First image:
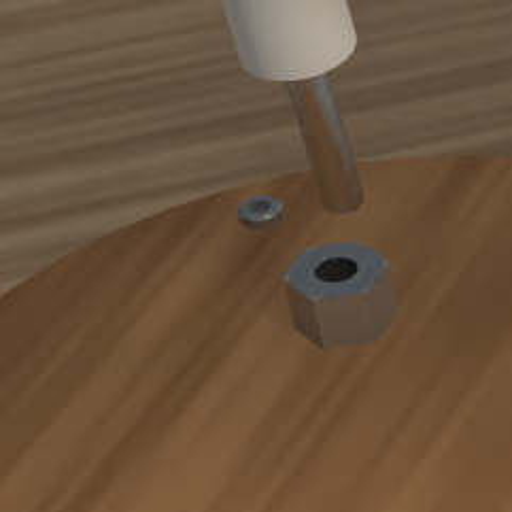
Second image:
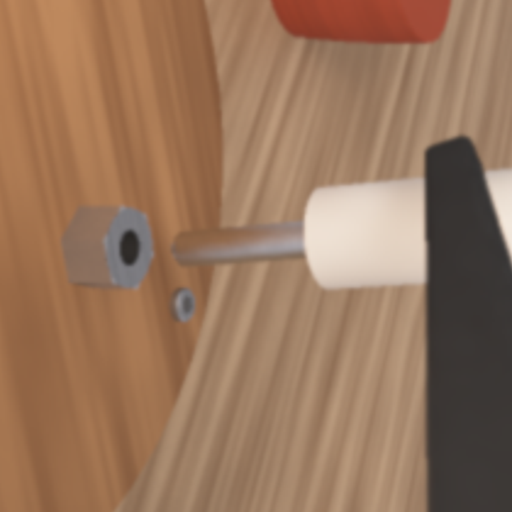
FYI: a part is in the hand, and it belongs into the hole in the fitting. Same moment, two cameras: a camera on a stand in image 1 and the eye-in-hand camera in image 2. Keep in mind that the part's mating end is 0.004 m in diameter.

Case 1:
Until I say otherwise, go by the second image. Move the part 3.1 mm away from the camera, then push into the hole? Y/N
No. Tilt the part's rear end 4 degrees down in the image, pivoting on its tip. Then make that move, and slide it straight in.
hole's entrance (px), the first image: (336, 270)
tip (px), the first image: (345, 206)
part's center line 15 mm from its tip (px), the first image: (306, 75)
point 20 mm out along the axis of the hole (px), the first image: (300, 96)
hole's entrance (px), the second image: (129, 247)
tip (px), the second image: (178, 249)
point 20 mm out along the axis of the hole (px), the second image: (280, 248)
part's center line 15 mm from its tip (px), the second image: (299, 240)
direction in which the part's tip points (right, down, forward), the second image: [-0.90, 0.12, 0.41]
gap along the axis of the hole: 8.8 mm
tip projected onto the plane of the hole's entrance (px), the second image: (113, 249)
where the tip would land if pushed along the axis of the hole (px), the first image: (359, 280)
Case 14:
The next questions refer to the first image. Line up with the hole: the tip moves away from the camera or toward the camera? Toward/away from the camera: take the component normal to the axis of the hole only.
away
